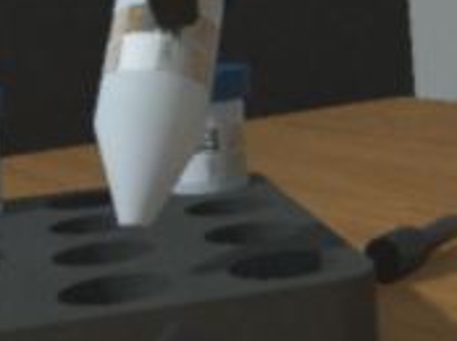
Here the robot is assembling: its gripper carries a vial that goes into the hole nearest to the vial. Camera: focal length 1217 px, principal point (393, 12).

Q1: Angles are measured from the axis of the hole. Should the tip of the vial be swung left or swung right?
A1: It should be swung right.
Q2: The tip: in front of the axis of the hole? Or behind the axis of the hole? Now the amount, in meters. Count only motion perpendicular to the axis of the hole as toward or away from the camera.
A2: Hard to tell from this view: probably between 0.0020 m in front and 0.0080 m behind. A closer look or another angle would help.
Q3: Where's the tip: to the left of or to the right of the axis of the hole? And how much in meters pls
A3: right, 0.0049 m
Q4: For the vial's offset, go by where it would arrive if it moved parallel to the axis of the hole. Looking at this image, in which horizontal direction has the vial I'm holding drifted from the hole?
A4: To the right.
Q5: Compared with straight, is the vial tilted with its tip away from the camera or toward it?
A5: It's tilted with its tip toward the camera.
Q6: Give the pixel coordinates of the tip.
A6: (134, 227)
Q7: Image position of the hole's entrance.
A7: (116, 288)
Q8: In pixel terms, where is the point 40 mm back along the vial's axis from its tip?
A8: (161, 60)
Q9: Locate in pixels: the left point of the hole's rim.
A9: (56, 296)
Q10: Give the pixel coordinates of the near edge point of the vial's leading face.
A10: (135, 224)
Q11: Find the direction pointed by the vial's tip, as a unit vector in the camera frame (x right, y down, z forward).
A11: [-0.07, 0.91, -0.42]
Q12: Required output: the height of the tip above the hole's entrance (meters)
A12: 0.0130 m
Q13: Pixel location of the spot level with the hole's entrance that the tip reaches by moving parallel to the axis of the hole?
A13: (138, 285)
